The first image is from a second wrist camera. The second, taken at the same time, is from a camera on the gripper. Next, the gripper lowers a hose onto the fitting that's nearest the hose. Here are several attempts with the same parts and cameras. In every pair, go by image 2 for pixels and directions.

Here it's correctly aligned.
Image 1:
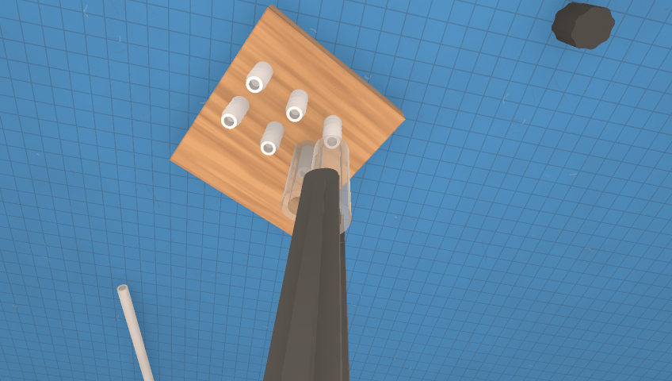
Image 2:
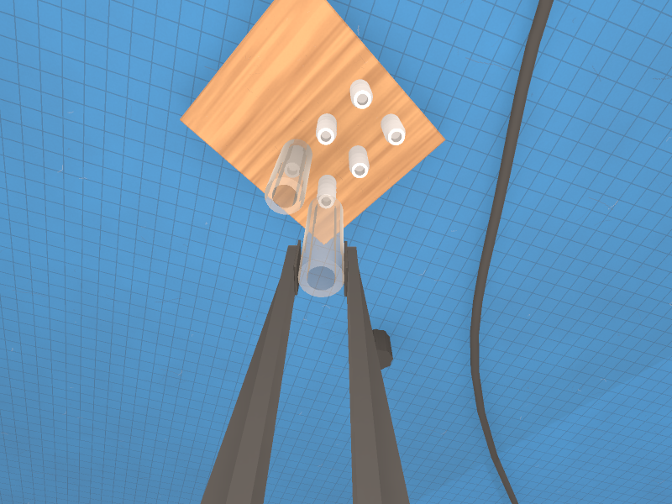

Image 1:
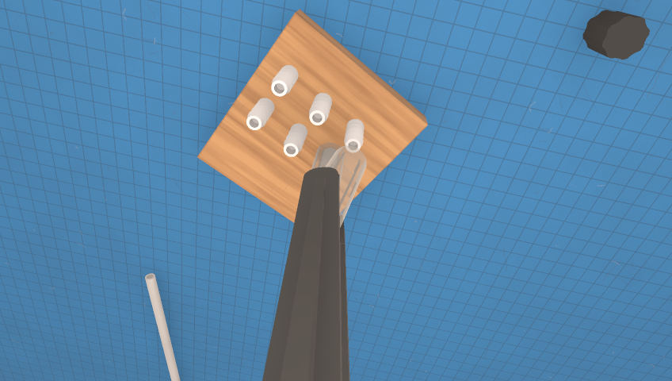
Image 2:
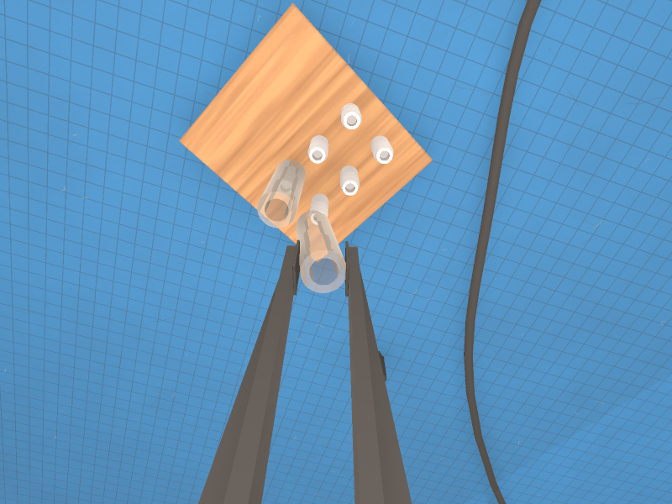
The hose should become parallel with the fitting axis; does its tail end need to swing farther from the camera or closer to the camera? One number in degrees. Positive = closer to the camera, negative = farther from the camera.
-8
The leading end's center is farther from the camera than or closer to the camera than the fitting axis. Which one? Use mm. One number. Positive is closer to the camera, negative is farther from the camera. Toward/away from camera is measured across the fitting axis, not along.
+0.8

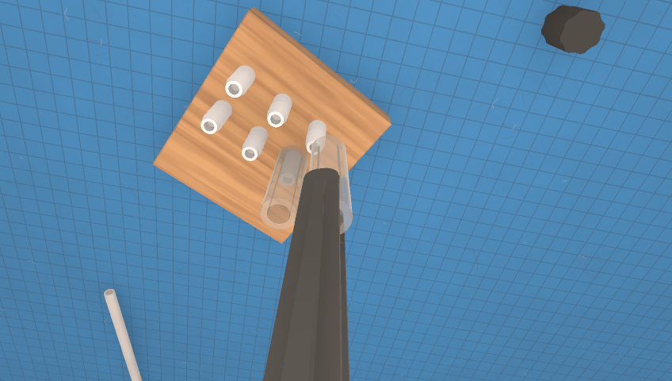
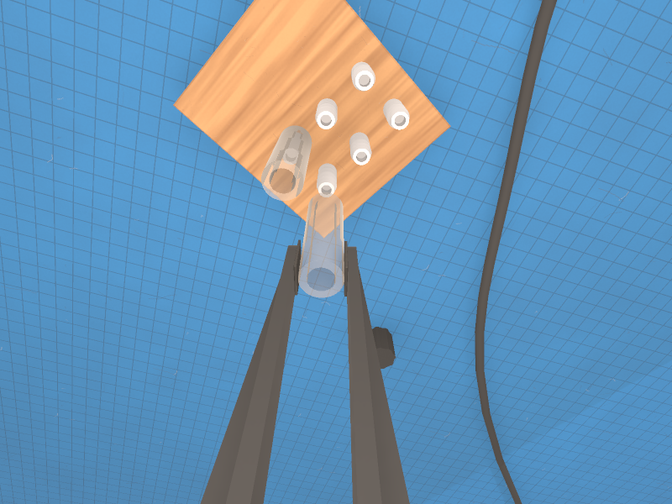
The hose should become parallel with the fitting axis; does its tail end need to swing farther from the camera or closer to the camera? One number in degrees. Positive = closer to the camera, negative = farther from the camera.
+2
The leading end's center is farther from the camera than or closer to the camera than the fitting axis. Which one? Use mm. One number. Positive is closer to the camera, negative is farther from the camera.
-6.3

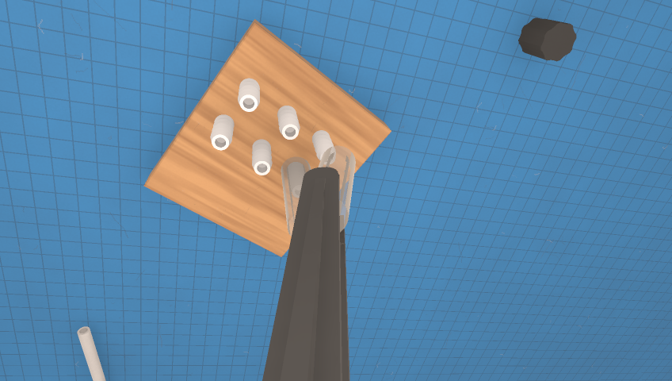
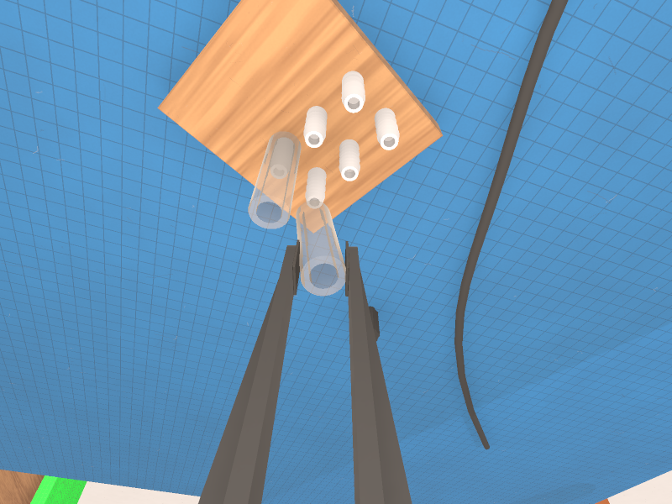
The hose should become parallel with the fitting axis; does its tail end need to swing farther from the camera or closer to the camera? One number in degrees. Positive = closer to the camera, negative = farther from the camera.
-15
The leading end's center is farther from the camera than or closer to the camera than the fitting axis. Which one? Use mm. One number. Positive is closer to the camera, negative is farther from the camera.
-3.8

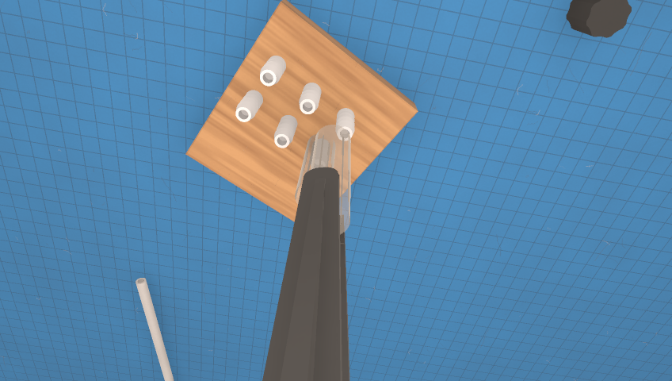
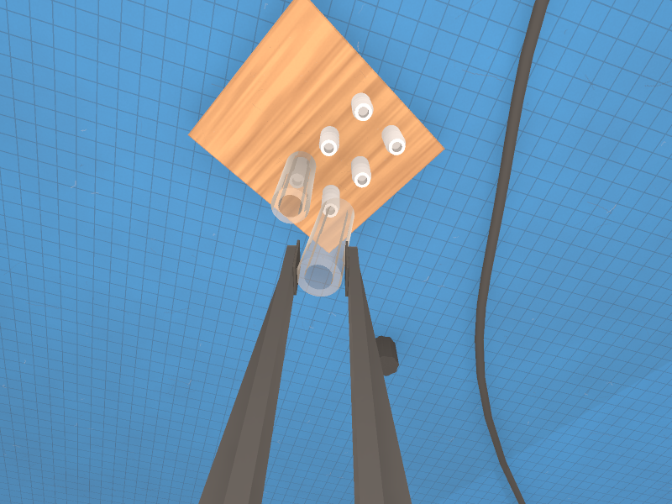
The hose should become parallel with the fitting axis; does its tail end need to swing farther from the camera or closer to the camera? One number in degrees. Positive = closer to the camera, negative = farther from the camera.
0
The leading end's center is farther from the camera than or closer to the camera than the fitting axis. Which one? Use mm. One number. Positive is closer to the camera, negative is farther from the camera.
+4.3
